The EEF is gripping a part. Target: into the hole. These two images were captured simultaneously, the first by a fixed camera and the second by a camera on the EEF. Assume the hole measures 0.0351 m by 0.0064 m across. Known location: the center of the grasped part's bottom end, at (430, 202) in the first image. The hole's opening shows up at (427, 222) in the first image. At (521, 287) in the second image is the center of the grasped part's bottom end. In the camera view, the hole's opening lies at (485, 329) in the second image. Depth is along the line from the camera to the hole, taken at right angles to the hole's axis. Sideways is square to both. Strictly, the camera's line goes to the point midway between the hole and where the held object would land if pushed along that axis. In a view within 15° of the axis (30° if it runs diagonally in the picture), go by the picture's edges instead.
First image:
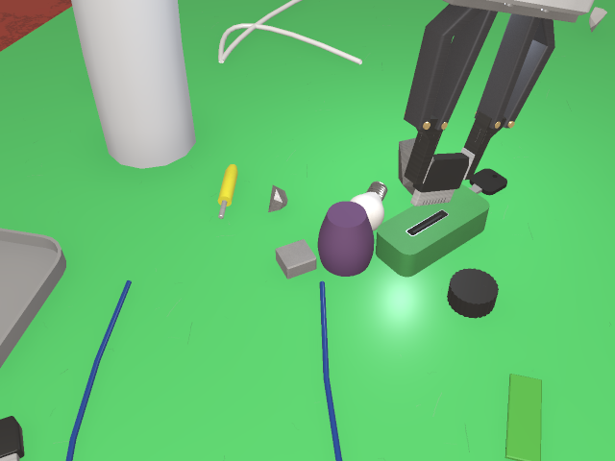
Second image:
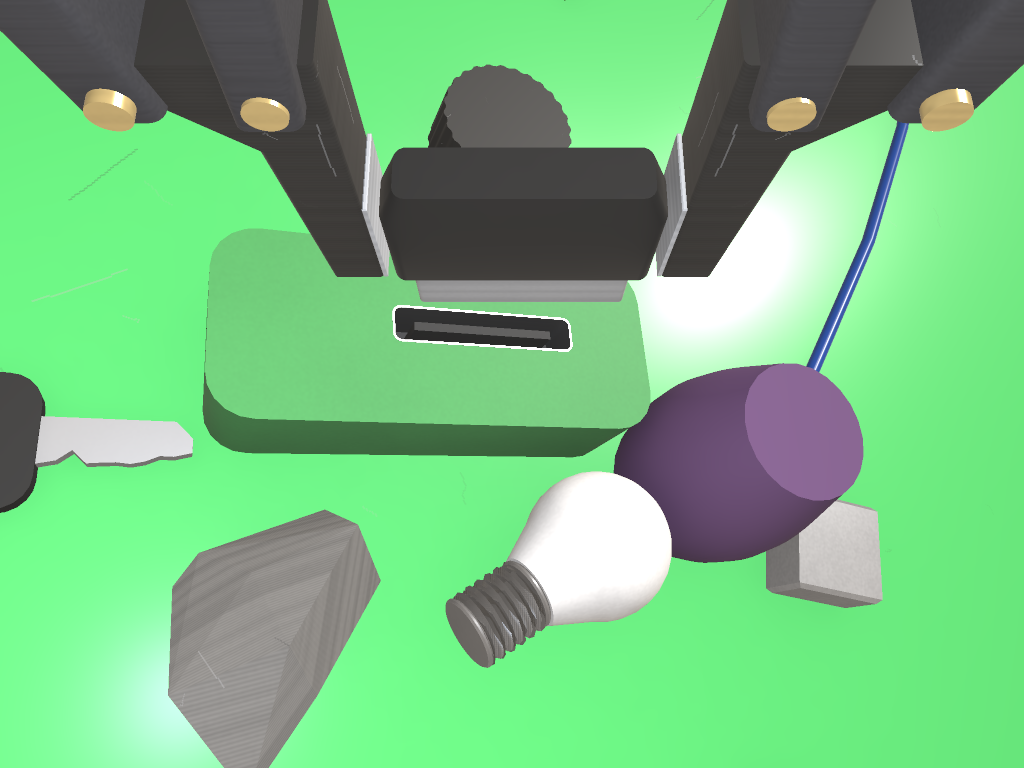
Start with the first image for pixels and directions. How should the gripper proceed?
Tilt the part's rear end 12° to the left and 17° toward the viewer, pivoting on its bottom. Turn it 5° anticlockwise, as seen from its rear end. Then guide it straight in.
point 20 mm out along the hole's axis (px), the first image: (430, 201)
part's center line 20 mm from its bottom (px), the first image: (440, 176)
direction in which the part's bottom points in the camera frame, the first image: [-0.25, 0.84, 0.49]
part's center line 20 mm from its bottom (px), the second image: (522, 229)
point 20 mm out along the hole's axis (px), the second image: (523, 282)
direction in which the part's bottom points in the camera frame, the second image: [0.00, 0.32, 0.95]
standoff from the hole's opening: 19 mm
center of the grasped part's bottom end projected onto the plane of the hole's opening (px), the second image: (485, 330)
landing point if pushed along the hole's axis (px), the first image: (427, 222)
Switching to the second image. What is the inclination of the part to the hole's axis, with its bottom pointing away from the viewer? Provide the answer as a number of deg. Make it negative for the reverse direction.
+14
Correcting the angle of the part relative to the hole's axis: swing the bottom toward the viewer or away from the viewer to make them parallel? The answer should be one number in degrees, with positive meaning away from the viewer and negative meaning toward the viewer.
-14
